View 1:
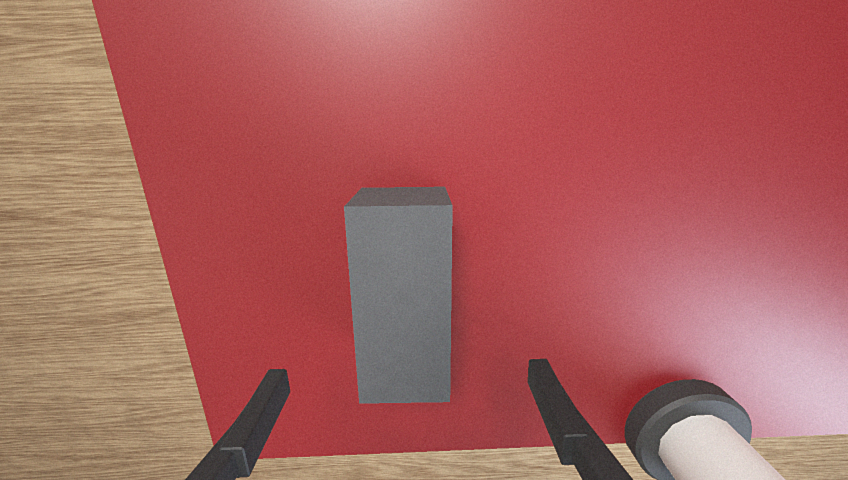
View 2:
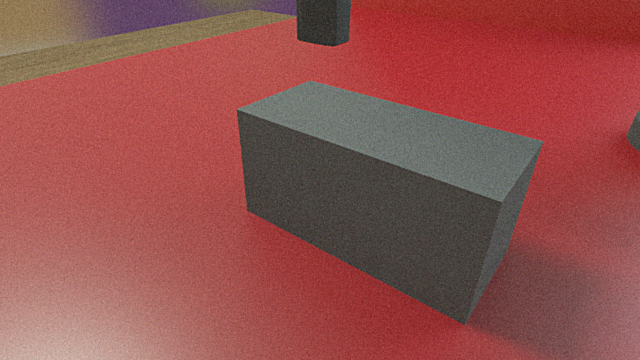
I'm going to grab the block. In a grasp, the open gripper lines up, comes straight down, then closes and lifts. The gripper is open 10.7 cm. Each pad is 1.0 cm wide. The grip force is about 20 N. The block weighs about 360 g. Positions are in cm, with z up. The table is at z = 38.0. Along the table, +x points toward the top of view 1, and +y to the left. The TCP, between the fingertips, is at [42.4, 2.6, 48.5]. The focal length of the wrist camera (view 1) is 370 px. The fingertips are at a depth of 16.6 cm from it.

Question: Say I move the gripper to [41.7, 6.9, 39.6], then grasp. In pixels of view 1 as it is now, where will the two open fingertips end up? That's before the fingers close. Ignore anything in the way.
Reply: [270, 304] and [427, 298]

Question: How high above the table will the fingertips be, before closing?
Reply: 1.6 cm

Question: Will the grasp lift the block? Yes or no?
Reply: No

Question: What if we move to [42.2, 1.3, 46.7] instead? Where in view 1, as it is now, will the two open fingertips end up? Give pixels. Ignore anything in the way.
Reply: [328, 360] and [543, 352]

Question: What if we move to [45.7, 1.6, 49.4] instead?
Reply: [298, 326] and [567, 315]

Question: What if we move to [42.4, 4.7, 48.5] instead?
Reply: [242, 380] and [481, 371]

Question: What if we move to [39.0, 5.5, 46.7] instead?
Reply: [251, 413] and [456, 405]
